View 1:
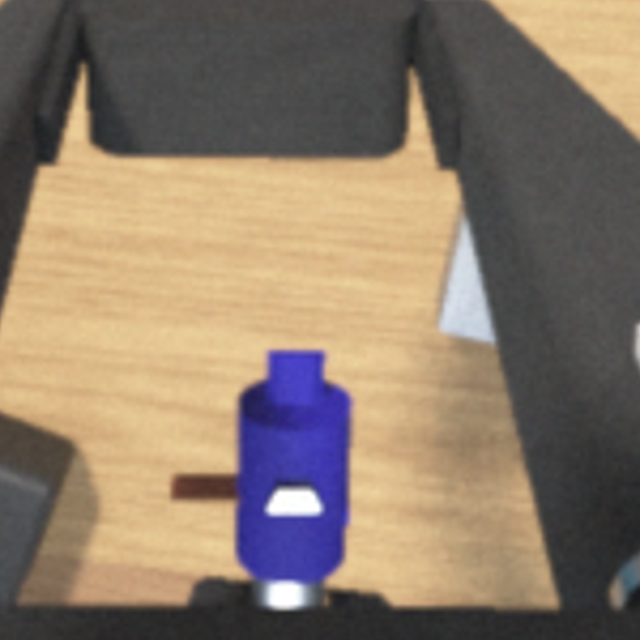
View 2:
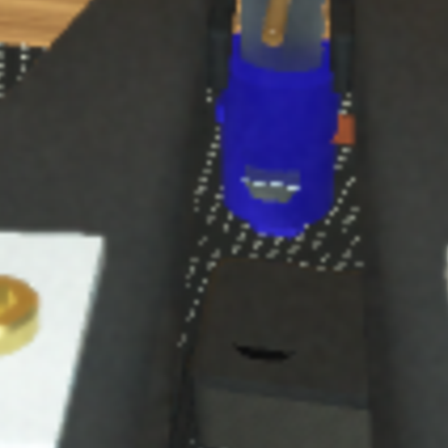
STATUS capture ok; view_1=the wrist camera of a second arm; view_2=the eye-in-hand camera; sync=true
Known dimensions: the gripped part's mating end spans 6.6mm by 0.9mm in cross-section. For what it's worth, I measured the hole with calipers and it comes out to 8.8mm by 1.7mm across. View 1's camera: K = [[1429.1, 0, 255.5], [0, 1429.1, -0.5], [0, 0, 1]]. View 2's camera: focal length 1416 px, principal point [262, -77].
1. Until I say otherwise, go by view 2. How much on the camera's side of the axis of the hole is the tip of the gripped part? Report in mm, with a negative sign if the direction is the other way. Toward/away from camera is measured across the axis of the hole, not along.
+0.8
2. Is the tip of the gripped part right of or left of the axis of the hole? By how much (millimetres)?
1.3 mm right
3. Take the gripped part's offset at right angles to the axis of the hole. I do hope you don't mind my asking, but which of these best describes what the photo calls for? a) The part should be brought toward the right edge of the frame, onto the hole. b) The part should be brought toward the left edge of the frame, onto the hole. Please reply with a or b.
b
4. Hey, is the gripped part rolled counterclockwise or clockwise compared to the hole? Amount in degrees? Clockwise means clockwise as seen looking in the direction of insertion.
0°
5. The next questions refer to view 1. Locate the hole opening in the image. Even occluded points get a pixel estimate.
[315, 138]
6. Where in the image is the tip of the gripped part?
[296, 352]
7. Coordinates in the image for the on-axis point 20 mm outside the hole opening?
[310, 297]
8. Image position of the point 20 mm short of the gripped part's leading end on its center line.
[292, 489]
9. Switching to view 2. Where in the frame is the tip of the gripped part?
[275, 232]
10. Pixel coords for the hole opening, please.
[262, 354]
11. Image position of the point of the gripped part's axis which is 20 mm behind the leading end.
[279, 120]
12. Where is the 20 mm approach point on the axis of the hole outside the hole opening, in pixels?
[264, 262]
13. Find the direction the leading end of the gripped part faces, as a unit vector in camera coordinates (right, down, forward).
[-0.01, 0.76, 0.65]
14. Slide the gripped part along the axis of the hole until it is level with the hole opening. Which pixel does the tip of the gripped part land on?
[272, 360]
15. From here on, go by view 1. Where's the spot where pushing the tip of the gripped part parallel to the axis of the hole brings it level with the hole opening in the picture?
[302, 141]
